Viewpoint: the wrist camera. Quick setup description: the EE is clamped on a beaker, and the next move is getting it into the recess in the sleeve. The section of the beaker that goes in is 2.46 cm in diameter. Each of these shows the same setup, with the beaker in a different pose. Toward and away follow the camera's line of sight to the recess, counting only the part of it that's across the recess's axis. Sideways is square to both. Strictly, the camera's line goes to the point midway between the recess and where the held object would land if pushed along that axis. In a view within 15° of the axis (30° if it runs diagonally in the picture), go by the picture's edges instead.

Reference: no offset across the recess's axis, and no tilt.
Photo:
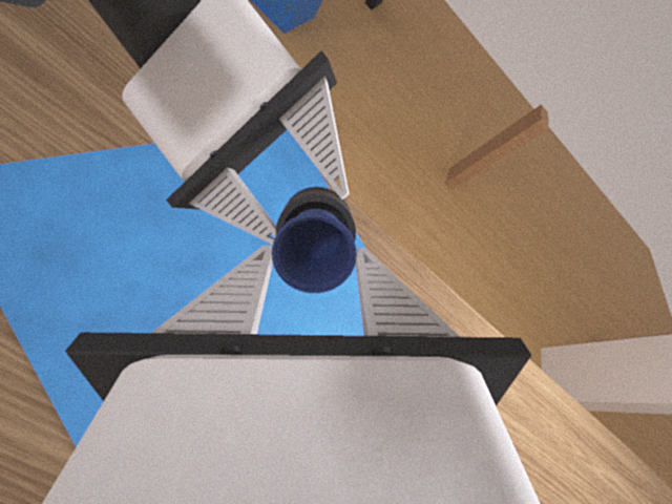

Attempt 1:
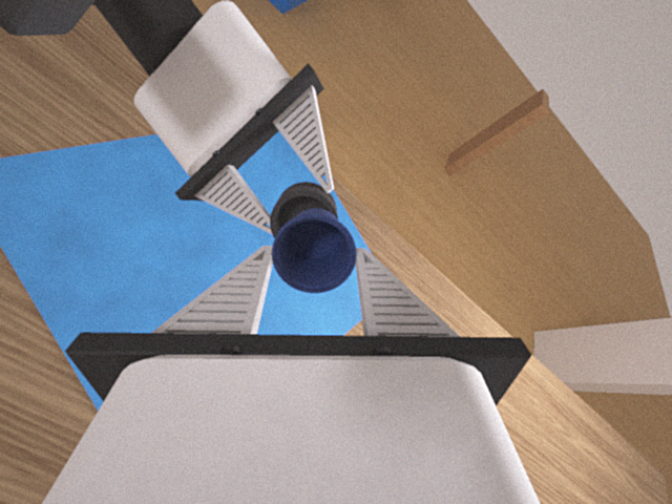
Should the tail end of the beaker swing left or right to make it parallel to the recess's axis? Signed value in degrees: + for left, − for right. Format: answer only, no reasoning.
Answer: 0
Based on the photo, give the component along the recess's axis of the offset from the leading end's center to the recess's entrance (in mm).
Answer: 24.8 mm

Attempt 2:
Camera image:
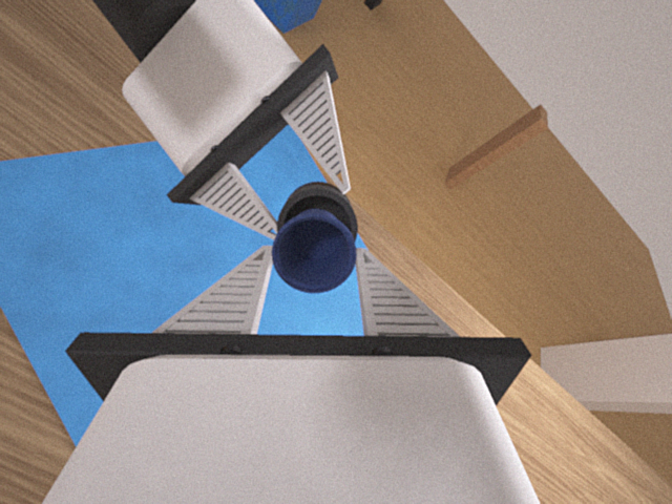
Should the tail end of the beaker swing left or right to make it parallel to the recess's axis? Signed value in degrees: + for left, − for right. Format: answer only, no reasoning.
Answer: 0
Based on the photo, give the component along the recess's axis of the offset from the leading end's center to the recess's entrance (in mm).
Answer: 0.2 mm

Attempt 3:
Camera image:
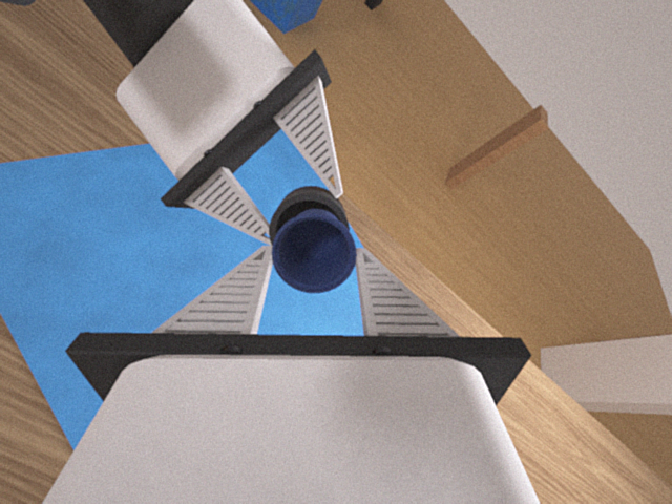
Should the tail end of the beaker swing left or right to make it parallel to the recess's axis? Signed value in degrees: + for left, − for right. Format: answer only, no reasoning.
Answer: 0
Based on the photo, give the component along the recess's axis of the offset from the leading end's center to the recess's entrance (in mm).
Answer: 0.2 mm

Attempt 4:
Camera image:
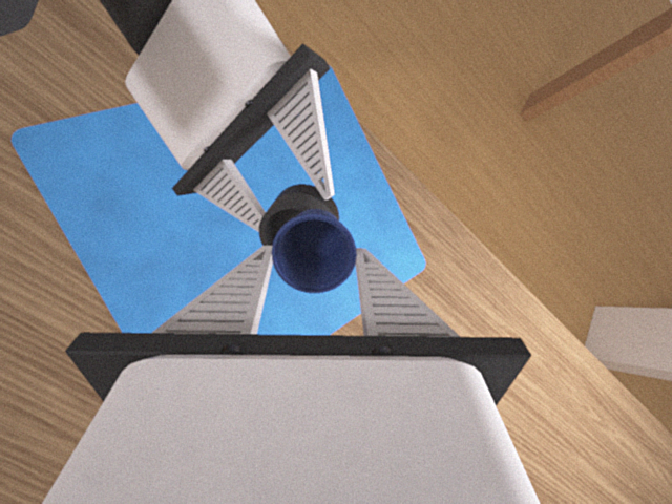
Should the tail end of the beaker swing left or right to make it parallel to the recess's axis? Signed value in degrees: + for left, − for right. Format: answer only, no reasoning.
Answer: +4
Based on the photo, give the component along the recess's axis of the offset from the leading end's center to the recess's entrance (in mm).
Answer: 4.8 mm

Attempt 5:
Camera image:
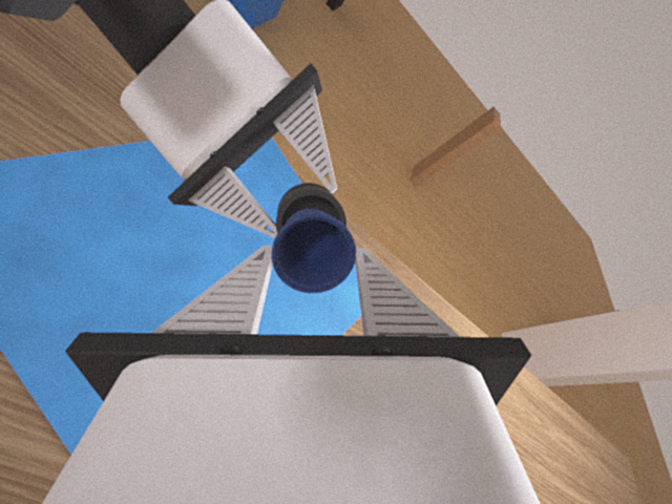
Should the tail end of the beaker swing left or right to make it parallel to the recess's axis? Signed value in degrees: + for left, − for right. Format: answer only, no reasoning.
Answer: 0
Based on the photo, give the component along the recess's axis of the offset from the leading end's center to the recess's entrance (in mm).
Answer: 20.5 mm

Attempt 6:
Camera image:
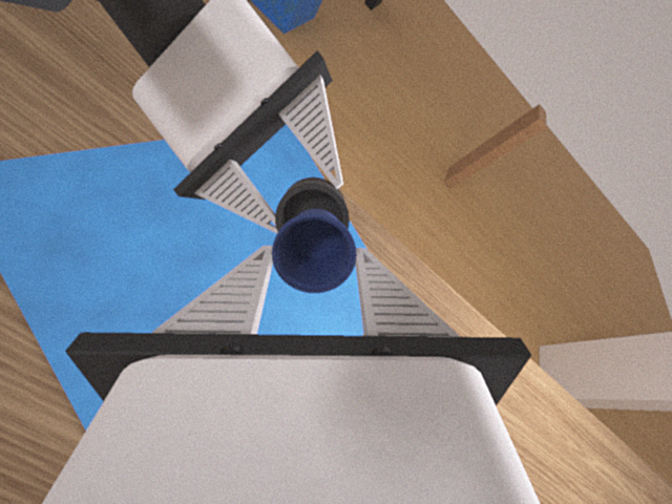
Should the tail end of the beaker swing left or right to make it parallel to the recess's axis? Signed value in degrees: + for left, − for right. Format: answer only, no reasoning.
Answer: 0
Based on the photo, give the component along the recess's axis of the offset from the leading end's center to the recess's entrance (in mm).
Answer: 13.7 mm

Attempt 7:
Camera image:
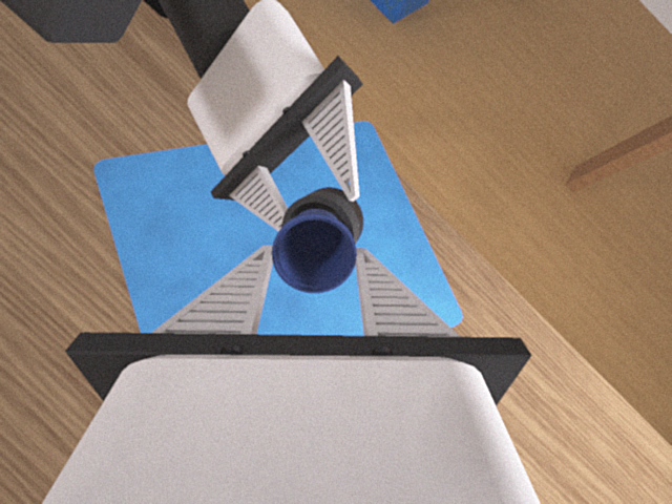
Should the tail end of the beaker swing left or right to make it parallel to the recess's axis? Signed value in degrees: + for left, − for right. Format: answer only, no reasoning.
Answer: +18
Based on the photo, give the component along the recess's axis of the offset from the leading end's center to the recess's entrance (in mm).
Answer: 6.8 mm
